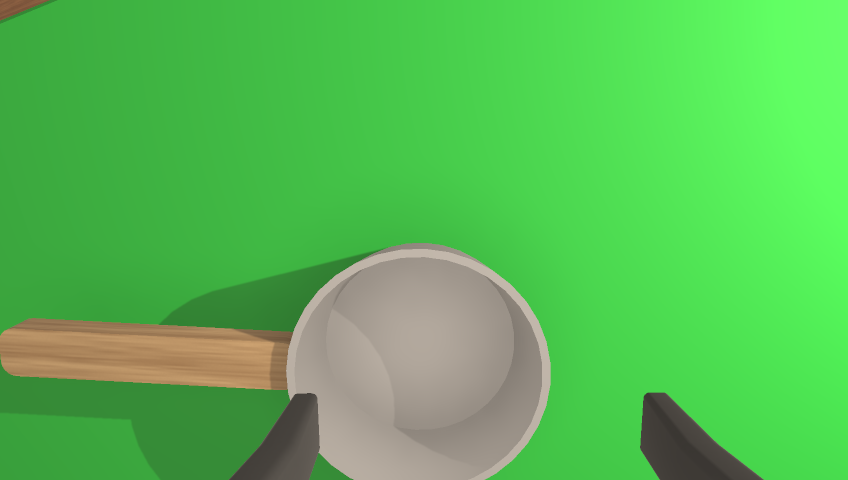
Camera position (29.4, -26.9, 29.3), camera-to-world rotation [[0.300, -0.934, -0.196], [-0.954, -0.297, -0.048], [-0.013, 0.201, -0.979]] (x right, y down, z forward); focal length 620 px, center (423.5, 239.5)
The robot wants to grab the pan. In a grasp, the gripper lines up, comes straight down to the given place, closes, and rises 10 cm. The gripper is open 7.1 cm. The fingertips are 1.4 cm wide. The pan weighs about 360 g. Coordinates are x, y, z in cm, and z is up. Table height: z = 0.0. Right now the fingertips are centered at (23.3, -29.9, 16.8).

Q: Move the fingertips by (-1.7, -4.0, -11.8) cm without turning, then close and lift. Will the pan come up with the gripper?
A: No.
